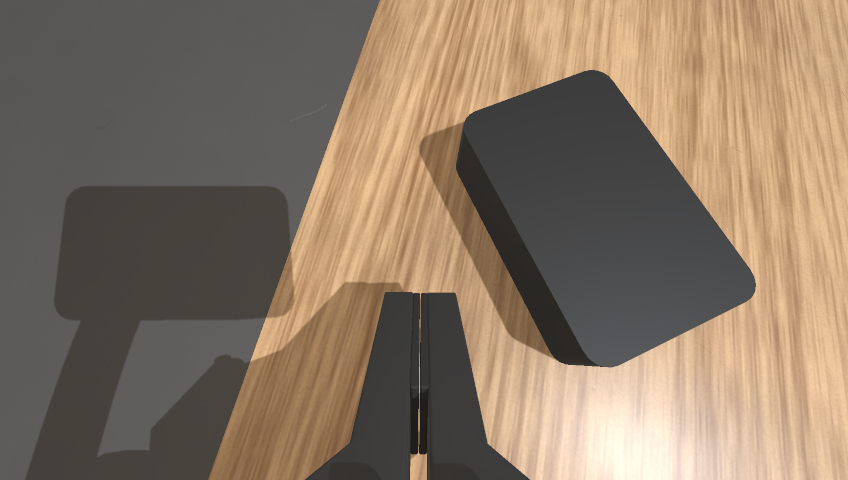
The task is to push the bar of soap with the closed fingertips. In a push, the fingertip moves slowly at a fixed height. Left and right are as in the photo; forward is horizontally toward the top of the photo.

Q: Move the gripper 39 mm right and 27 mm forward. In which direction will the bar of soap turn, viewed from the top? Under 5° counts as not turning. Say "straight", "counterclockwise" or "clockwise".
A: straight

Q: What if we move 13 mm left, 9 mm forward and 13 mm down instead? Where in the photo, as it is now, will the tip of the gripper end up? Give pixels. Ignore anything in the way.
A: (378, 297)
